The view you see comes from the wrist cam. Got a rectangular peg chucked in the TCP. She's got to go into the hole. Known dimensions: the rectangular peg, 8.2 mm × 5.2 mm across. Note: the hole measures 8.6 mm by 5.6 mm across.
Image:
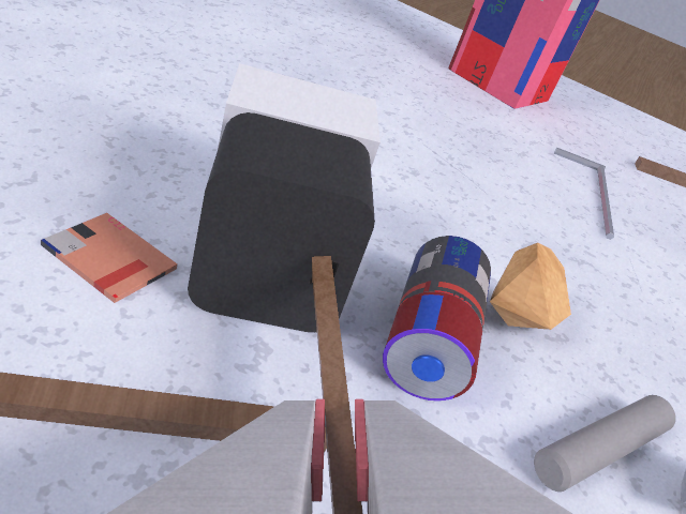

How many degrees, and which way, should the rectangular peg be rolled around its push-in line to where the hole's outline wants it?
16° clockwise.
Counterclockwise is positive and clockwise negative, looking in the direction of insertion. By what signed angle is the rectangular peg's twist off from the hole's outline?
+16°
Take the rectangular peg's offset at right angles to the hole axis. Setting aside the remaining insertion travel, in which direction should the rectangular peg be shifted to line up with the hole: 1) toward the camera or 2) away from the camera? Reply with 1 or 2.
2
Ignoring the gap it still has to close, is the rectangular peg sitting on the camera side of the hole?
Yes
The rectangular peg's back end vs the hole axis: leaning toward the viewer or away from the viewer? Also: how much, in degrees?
away, 1°
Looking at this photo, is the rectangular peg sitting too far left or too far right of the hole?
It's sitting too far left.
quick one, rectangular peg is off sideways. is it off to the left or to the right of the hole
to the left
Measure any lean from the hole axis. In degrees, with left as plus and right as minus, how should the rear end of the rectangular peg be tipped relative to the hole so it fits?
+5°
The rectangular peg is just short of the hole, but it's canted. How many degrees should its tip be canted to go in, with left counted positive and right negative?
-5°
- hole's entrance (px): (323,273)
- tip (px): (321,267)
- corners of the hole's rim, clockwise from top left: (318,259), (337,264), (329,287), (310,283)
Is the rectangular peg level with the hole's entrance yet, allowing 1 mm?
yes
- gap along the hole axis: 0 mm
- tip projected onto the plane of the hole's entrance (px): (321,266)
